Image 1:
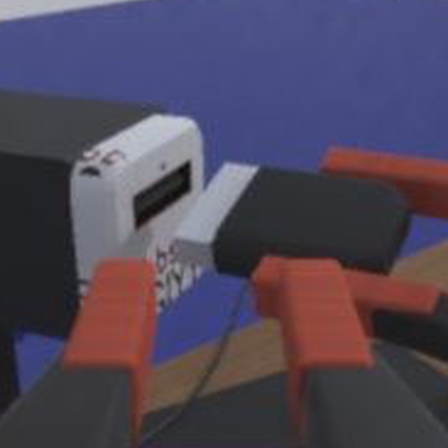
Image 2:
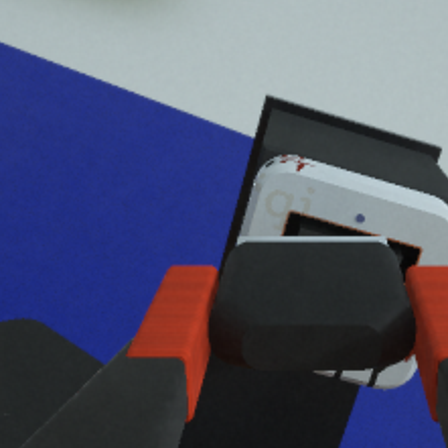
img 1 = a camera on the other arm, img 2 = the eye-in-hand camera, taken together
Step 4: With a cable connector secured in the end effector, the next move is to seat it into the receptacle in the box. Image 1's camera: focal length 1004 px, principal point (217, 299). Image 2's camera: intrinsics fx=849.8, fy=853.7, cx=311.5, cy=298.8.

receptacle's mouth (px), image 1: (163, 193)
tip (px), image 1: (201, 211)
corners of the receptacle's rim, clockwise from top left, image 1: (132, 196), (190, 159), (191, 190), (134, 230)
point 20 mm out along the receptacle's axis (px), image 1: (237, 203)
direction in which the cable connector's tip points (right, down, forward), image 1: [-0.90, -0.18, 0.39]
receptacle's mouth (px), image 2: (350, 248)
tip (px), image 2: (312, 254)
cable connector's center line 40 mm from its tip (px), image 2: (312, 329)
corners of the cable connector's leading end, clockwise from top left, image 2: (238, 235), (385, 235), (384, 272), (239, 272)
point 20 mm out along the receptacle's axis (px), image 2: (355, 276)
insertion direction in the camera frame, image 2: [-0.01, -0.34, 0.94]
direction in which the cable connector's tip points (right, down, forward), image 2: [0.00, -0.35, 0.94]
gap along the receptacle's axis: 15.0 mm
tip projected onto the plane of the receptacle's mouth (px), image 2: (311, 234)
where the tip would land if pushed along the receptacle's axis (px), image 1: (145, 203)

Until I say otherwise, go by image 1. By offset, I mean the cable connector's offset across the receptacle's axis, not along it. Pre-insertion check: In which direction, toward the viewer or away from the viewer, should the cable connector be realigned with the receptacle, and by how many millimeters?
Away from the viewer, 8.8 mm

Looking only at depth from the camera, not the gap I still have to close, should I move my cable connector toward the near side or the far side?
Toward the far side.

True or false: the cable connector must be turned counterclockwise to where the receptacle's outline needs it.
False

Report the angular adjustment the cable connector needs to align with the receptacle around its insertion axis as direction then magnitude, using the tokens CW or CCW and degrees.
CW 16.5

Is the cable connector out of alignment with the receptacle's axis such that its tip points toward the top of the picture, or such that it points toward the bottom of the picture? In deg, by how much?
up, 0.9°

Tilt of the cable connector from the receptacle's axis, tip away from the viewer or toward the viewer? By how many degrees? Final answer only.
toward, 0.1°
